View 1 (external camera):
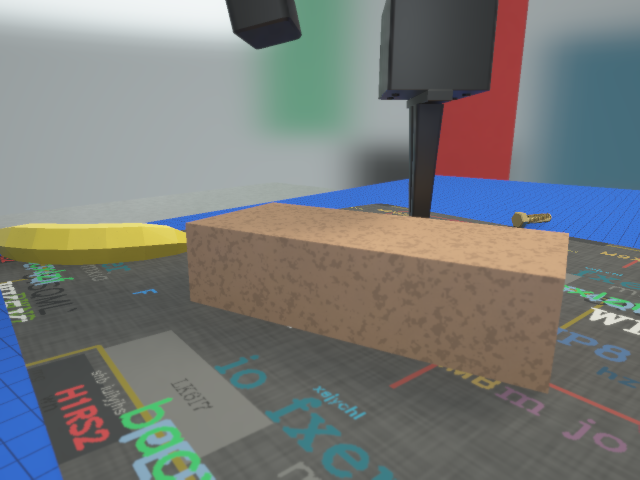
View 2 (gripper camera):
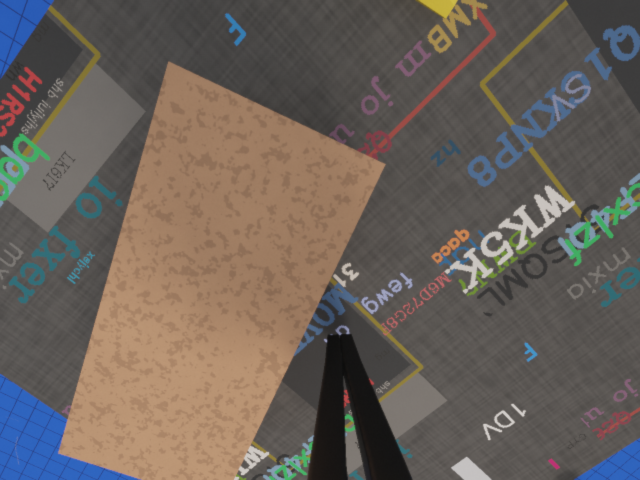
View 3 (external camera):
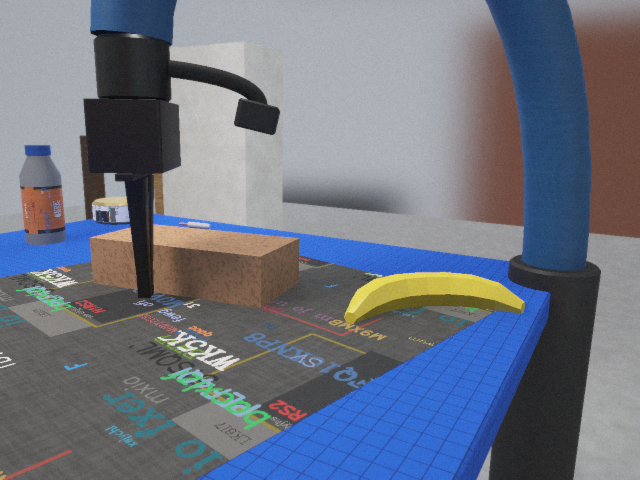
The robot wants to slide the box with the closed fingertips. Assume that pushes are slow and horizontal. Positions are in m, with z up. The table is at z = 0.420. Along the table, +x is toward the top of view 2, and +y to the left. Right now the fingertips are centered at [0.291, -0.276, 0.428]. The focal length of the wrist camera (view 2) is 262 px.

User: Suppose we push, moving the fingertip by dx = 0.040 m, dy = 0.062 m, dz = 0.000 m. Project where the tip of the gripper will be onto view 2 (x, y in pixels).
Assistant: [232, 281]

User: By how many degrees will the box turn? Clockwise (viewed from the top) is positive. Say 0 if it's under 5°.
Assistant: -9
